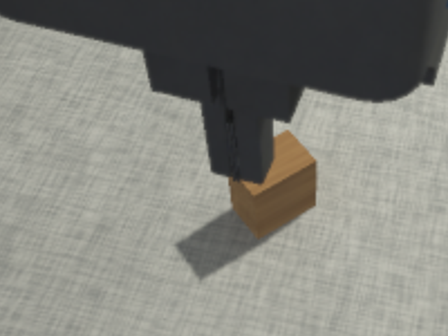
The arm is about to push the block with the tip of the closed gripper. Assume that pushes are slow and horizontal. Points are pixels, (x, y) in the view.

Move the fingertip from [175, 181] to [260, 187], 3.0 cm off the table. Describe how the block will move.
It slides, and turns counterclockwise by about 35° (seen from above).

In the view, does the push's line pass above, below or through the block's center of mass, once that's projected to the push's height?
Below it

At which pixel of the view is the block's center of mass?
[272, 184]

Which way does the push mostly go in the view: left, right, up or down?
right
